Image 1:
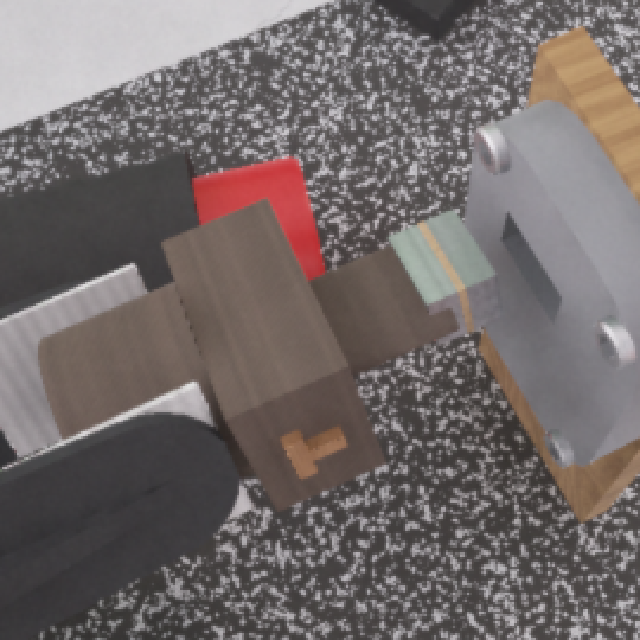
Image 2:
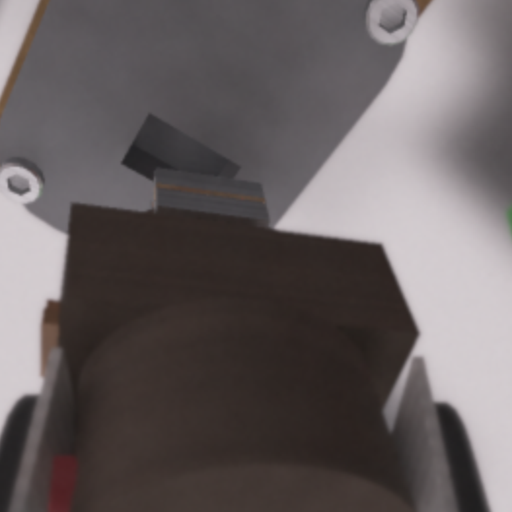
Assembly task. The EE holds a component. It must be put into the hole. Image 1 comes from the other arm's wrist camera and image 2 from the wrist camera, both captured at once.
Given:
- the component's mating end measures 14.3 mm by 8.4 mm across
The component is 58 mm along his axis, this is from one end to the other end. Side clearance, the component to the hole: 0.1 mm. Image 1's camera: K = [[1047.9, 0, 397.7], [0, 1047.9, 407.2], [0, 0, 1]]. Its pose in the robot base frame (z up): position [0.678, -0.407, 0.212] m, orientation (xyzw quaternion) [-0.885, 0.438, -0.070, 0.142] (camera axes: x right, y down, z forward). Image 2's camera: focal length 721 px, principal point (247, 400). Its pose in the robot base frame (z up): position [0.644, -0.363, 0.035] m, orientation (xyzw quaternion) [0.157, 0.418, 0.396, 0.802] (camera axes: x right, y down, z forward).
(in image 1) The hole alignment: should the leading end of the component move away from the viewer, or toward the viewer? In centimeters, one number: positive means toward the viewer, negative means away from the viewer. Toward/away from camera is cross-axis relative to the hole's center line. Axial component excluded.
0.1

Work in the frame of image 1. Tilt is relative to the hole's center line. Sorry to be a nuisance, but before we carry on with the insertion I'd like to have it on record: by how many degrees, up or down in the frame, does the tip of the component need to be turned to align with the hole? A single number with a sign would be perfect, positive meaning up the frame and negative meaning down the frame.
+2°

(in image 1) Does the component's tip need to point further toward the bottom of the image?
No

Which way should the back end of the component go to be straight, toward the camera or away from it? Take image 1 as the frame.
Toward the camera, by 5°.

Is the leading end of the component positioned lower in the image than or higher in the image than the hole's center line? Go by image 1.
Higher

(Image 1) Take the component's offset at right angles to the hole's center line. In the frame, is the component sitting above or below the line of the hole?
Above

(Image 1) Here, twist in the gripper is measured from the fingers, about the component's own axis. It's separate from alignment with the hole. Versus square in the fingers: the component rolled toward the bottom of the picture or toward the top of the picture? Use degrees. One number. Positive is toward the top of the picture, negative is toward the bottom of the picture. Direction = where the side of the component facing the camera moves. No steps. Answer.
-11

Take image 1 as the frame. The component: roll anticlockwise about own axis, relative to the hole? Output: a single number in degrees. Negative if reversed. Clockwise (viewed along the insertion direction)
21
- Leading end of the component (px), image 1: (479, 262)
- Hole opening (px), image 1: (530, 268)
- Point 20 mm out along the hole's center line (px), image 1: (400, 331)
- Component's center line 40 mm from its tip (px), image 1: (207, 380)
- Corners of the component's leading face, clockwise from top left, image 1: (455, 211), (496, 273), (503, 314), (464, 251)
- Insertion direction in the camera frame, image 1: [0.89, -0.44, 0.14]
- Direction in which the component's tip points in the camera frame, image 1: [0.91, -0.40, 0.07]
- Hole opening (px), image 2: (181, 165)
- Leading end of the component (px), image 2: (203, 201)
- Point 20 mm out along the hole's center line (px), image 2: (174, 247)
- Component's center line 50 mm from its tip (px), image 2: (239, 489)
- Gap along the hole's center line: 0.6 cm
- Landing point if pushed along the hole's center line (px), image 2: (204, 180)
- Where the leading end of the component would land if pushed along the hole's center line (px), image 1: (516, 244)
